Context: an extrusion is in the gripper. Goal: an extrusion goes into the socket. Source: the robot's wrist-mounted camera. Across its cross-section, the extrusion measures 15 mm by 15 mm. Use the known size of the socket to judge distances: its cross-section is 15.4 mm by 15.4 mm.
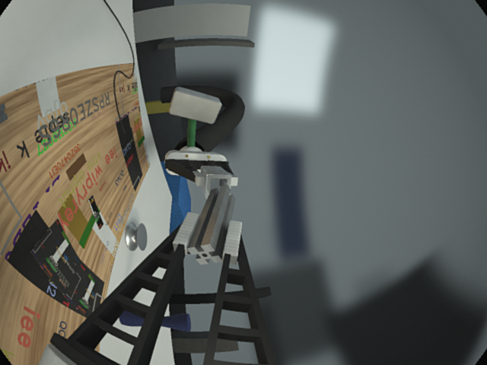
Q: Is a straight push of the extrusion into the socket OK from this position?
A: No. Tilt the extrusion's back end 23° right and 13° up in the image, pivoting on its leading end. Turn it 31° clockwise, as seen from its back end. Shift the extrusion 1.4 mm right and 1.2 mm down in the image. Then push it straight in.
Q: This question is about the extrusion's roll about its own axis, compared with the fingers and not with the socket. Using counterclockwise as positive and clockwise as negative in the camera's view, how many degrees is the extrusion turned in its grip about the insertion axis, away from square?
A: +31°
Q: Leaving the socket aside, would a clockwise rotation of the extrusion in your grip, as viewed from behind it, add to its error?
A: No
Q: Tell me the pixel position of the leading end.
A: [223, 194]
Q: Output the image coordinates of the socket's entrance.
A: [218, 187]
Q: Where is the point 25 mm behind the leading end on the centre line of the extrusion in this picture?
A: [217, 213]
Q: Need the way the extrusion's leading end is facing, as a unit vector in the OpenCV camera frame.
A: [0.08, -0.48, 0.88]
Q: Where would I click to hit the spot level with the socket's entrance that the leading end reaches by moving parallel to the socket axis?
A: [216, 186]
